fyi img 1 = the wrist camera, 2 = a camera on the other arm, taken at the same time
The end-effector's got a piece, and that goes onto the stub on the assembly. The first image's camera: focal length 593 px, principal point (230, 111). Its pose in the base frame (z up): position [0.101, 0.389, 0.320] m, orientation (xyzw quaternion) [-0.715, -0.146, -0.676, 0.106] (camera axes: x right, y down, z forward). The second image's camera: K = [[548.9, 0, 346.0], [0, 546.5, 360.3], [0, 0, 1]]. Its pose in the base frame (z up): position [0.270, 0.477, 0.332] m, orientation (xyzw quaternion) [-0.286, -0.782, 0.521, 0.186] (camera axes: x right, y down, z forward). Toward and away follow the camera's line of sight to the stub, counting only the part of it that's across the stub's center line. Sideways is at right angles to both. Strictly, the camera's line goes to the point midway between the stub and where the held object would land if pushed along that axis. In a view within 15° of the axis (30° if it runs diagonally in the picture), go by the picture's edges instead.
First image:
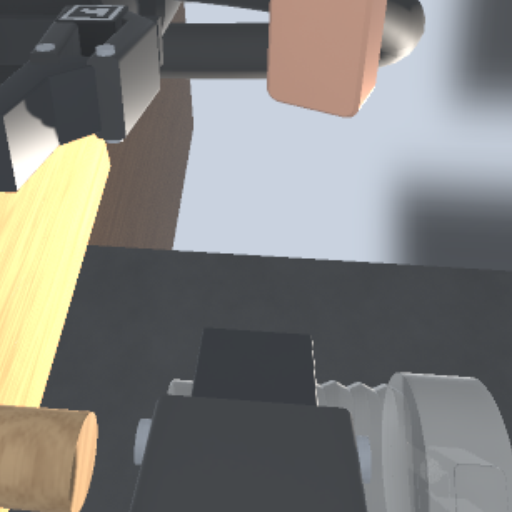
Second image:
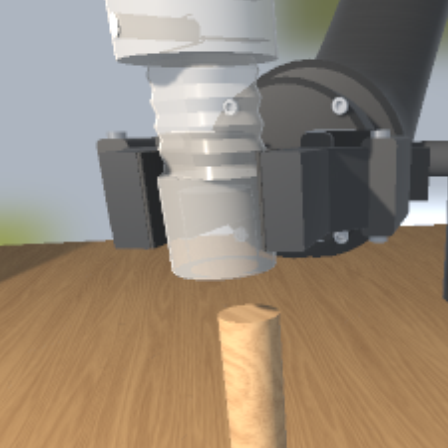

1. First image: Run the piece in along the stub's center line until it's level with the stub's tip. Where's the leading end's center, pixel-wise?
(94, 445)
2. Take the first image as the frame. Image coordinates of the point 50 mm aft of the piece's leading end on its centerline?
(465, 473)
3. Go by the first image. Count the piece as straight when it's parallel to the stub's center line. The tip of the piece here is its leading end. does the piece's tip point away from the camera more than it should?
no
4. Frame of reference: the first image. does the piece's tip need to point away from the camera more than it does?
yes
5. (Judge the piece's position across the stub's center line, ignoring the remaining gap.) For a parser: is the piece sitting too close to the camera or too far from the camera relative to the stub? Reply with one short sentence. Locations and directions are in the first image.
It is too far from the camera.
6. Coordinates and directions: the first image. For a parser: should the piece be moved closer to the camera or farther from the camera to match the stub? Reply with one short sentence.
It should be moved closer to the camera.
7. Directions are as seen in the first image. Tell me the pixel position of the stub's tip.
(84, 461)
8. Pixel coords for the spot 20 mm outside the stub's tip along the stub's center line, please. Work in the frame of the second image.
(242, 226)
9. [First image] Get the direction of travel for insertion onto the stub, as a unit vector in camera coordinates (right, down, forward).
[-1.00, -0.05, 0.06]
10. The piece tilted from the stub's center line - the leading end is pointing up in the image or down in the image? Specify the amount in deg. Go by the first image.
0°
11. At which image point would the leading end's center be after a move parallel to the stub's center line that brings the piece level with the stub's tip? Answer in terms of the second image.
(230, 319)
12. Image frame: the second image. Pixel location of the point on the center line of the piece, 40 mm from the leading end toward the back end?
(199, 58)
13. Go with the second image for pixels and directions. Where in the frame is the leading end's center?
(225, 266)
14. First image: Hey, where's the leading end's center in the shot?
(165, 450)
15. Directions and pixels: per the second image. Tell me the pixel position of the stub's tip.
(248, 313)
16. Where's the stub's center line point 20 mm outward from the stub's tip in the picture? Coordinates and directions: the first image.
(208, 471)
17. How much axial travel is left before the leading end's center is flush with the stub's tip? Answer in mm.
12.1 mm
